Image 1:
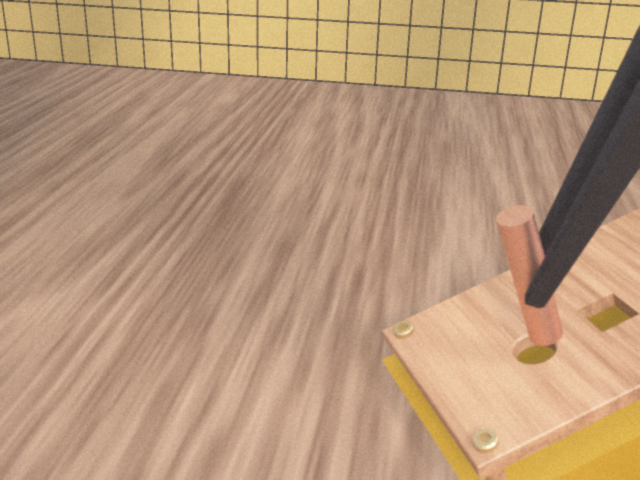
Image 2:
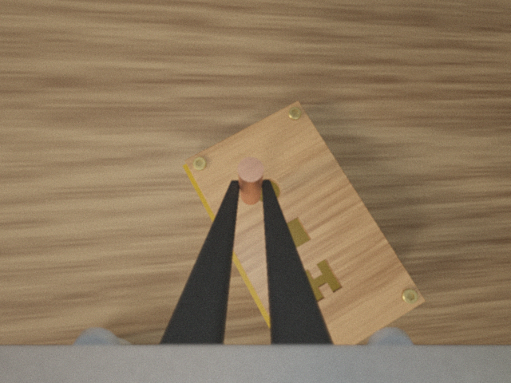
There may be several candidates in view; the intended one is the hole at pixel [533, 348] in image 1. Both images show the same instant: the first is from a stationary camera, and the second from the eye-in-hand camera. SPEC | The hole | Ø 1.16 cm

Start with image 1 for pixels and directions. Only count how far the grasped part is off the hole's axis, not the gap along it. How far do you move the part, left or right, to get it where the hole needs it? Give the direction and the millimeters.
4 mm left

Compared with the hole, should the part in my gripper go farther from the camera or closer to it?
It should go farther from the camera.

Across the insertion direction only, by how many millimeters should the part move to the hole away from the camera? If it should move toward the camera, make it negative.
+8 mm

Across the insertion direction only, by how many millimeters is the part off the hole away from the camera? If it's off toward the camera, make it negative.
-8 mm

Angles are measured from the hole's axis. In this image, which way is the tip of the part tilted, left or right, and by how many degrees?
Right, 1.9 degrees

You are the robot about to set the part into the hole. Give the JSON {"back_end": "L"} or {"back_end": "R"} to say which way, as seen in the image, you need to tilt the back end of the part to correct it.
{"back_end": "R"}
